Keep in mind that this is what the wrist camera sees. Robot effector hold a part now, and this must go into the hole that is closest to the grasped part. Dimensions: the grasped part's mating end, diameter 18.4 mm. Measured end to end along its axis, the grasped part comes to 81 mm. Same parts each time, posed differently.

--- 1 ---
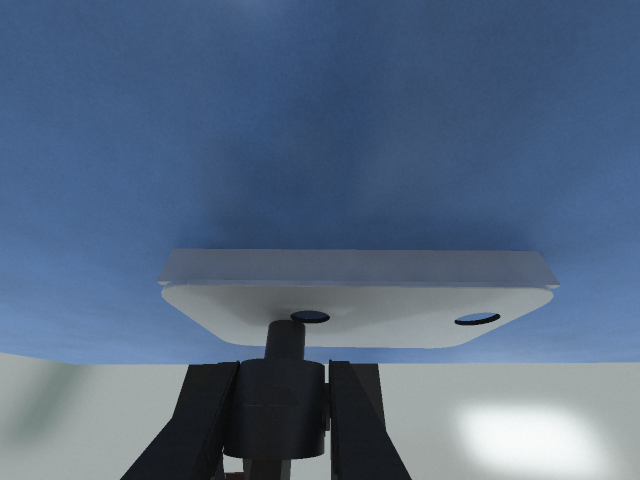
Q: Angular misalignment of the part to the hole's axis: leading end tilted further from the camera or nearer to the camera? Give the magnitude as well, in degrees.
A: 0°
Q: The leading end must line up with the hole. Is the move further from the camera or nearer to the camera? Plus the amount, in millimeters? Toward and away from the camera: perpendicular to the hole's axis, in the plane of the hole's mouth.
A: nearer, 6.1 mm
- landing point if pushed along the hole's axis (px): (288, 320)

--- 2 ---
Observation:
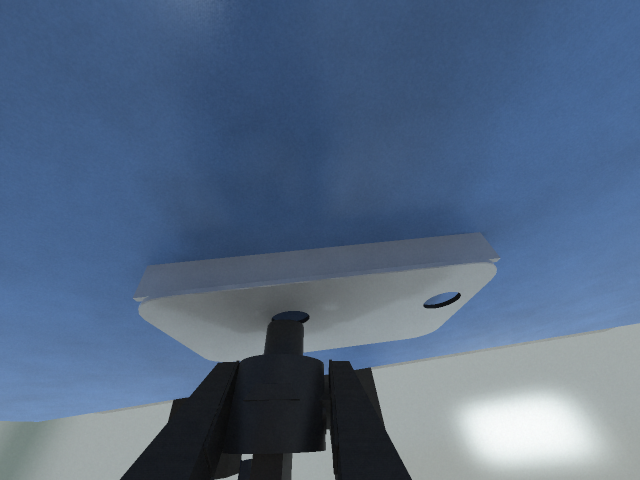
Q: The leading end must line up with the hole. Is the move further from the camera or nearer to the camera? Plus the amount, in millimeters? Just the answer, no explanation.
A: nearer, 1.9 mm
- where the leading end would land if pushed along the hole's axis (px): (285, 320)
